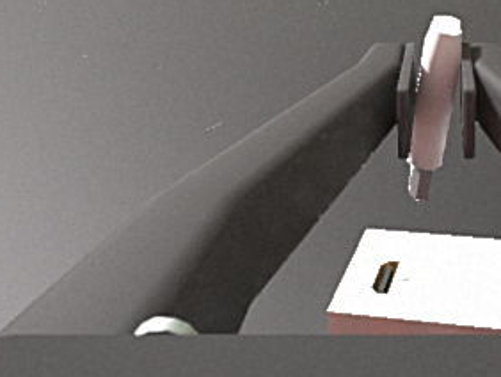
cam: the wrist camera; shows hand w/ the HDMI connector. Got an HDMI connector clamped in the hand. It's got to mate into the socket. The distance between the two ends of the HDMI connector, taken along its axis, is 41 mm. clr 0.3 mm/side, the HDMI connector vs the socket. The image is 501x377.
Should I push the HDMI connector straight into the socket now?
No. Swing the HDMI connector's upper end 11 degrees left, pivoting on its leading end. Roll it 9 degrees clockwise, as seen from its upper end. Move the HDMI connector 9 mm left and 11 mm away from the camera. Then guide it straight in.
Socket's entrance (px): (385, 276)
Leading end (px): (418, 185)
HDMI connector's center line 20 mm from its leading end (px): (431, 110)
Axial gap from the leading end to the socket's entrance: 33 mm
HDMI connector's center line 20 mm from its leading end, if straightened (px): (416, 108)
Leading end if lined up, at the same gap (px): (379, 165)
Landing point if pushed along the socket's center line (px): (421, 300)
